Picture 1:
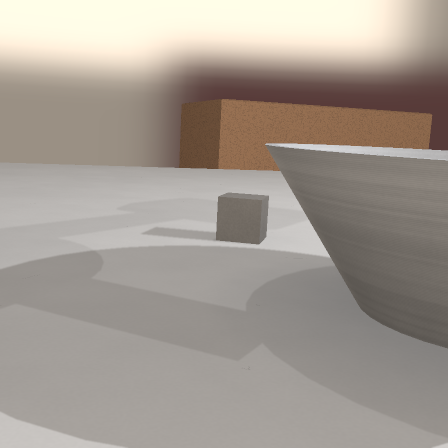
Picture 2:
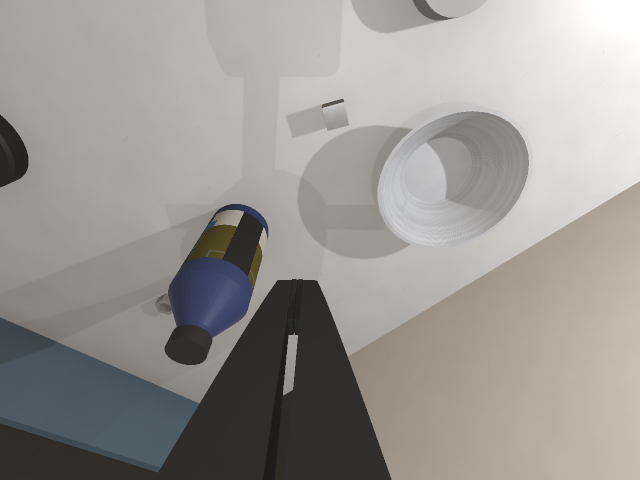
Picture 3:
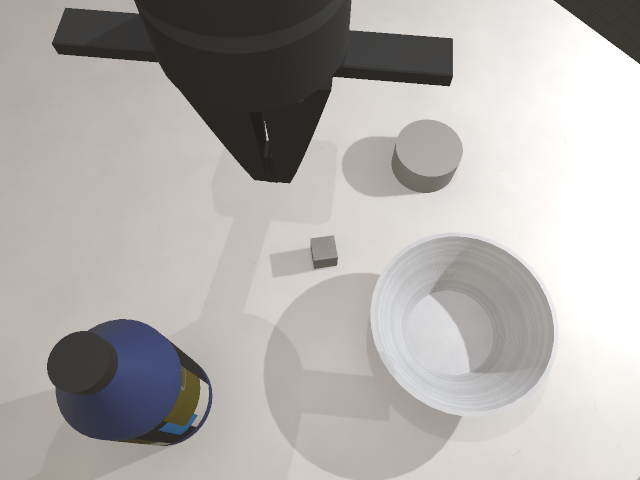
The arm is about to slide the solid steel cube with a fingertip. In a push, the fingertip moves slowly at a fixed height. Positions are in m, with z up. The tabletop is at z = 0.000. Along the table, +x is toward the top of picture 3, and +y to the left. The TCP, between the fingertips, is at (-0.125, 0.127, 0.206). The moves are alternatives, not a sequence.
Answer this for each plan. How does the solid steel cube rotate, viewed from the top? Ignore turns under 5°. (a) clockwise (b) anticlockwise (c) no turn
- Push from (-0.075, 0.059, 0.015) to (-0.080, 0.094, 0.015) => b
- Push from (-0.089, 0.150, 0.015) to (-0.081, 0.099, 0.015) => a
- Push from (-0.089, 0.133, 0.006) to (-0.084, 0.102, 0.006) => a
